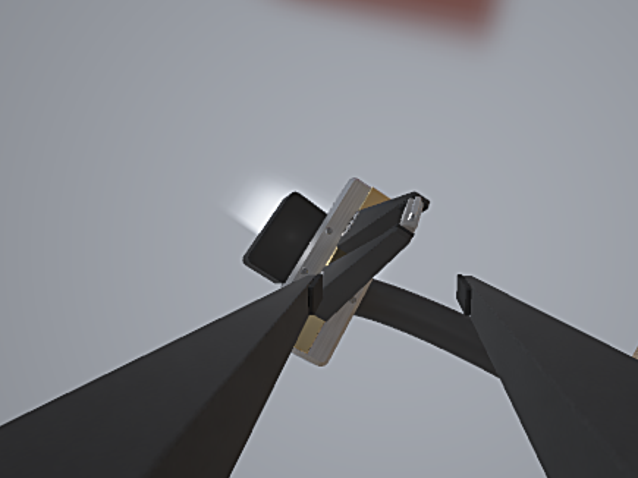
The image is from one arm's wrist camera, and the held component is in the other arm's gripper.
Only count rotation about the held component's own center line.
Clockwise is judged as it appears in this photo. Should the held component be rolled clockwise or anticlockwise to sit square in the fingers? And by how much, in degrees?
clockwise, 11 deg

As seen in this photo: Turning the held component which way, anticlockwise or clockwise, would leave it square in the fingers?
clockwise
